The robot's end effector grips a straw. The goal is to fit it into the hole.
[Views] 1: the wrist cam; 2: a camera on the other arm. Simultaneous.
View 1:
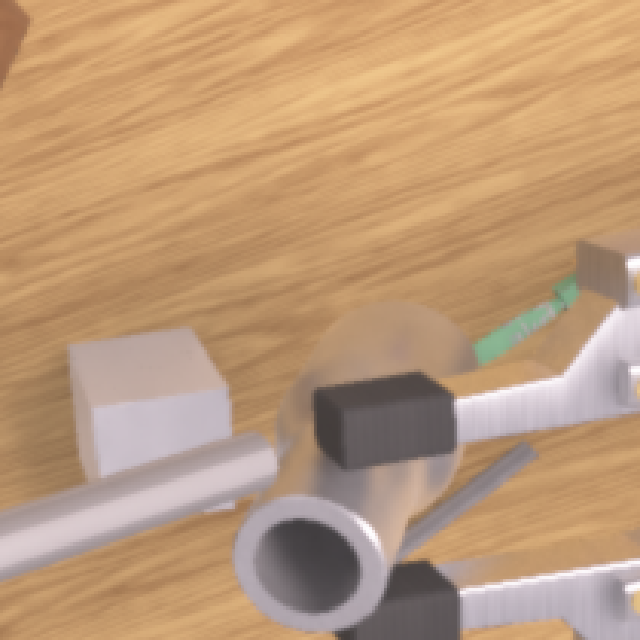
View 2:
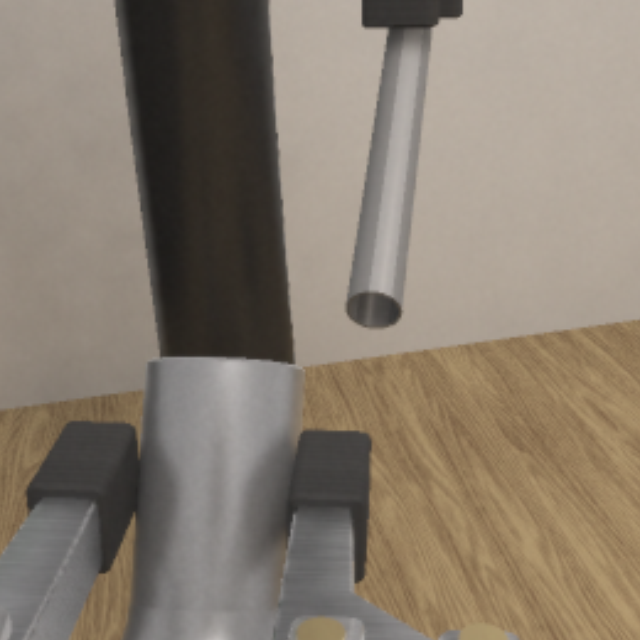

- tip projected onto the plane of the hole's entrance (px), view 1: x=271, y=435
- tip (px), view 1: x=255, y=460
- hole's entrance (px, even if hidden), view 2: x=226, y=365

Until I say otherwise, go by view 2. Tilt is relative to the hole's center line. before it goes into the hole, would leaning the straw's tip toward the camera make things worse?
yes

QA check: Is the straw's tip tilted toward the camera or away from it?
The tip is tilted 32° toward the camera.
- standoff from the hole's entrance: 8.7 mm
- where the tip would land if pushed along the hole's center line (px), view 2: x=371, y=373
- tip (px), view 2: x=373, y=310

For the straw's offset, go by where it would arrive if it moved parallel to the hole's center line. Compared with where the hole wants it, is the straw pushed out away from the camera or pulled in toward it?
Pushed out
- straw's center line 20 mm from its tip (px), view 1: x=136, y=500
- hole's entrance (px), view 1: x=306, y=566

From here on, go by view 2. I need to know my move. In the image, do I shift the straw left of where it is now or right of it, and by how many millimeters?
Left of it, 19.7 mm

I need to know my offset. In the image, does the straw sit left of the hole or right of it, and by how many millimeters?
Right of it, 19.7 mm
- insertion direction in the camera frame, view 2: [-0.04, 0.99, -0.15]
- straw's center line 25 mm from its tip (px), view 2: x=389, y=188
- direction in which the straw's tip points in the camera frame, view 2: [-0.09, 0.76, -0.65]

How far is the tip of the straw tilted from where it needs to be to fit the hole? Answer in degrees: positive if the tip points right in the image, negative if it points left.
-6°
